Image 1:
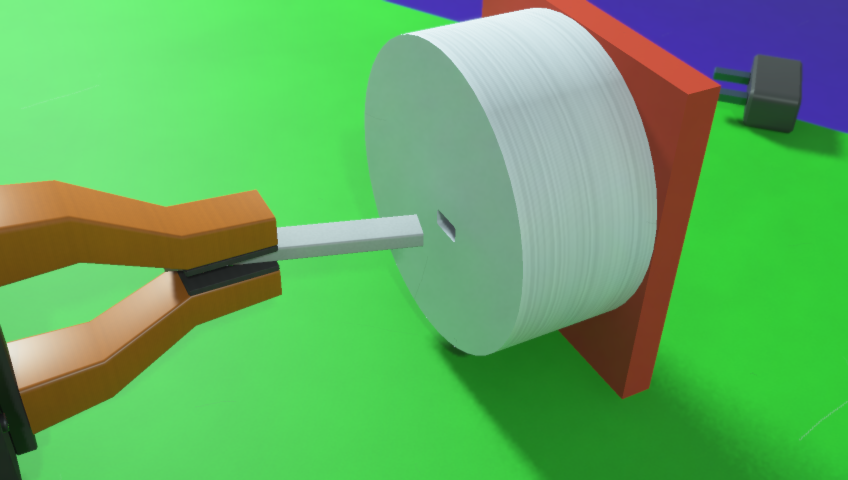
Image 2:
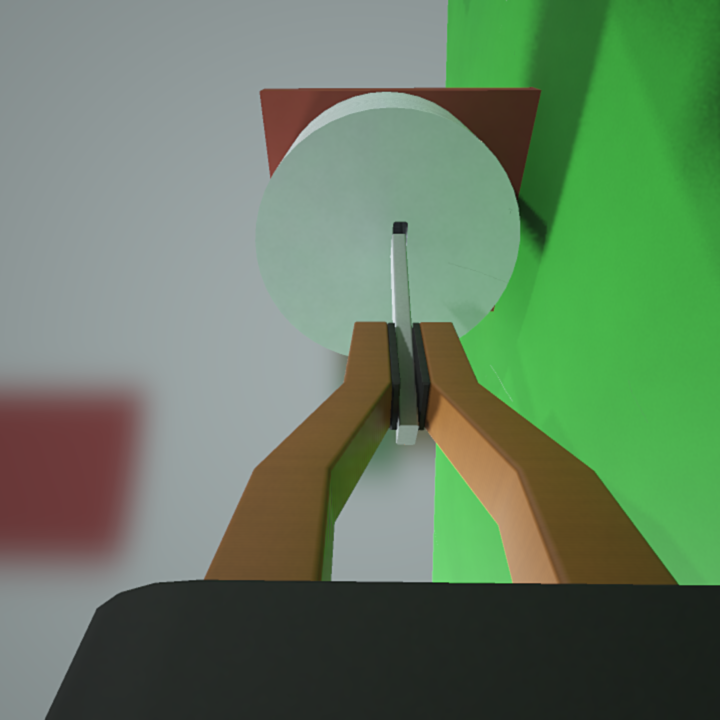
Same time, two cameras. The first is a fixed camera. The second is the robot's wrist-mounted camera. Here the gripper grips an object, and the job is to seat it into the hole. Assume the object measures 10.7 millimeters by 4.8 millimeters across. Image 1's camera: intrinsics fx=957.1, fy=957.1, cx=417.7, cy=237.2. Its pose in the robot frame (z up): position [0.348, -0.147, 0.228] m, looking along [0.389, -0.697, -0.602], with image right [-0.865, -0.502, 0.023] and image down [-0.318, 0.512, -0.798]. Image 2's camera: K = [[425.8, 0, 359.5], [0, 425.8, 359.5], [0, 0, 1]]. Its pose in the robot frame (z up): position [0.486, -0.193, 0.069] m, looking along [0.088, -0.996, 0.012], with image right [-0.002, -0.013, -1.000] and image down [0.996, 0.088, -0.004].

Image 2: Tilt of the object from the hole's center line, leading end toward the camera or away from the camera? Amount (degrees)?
15° toward
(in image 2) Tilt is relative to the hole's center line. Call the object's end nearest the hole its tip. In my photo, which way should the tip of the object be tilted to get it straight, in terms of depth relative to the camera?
Away from the camera
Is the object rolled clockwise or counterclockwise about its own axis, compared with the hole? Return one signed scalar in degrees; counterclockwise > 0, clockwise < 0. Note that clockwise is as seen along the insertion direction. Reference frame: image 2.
0
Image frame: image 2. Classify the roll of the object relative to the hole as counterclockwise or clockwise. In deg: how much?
0°
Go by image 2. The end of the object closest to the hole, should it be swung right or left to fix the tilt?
It should be swung left.
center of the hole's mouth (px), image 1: (446, 225)
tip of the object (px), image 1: (419, 230)
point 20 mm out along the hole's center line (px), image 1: (386, 243)
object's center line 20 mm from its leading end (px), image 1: (353, 236)
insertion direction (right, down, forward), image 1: [0.89, -0.26, 0.38]
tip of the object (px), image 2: (397, 246)
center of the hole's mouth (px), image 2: (399, 236)
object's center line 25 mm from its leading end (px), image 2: (400, 296)
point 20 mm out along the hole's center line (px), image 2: (403, 259)
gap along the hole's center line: 9.0 mm
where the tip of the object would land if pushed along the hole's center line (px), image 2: (396, 236)
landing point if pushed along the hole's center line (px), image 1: (446, 222)
